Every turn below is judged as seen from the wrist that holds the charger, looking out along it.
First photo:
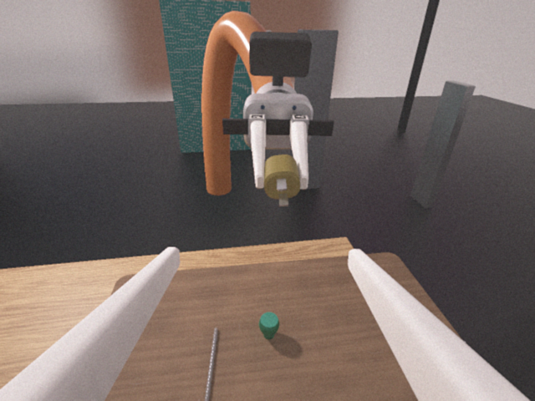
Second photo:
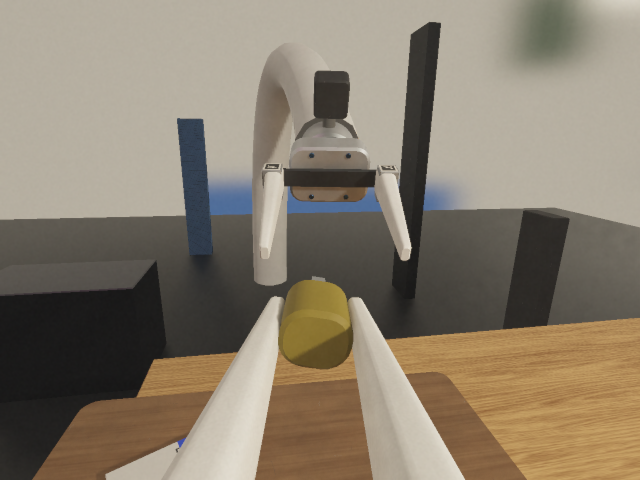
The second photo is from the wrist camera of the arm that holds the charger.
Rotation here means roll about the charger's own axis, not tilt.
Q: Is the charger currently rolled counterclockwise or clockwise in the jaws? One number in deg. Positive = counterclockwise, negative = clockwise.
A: -9
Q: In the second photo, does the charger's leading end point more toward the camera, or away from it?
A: away
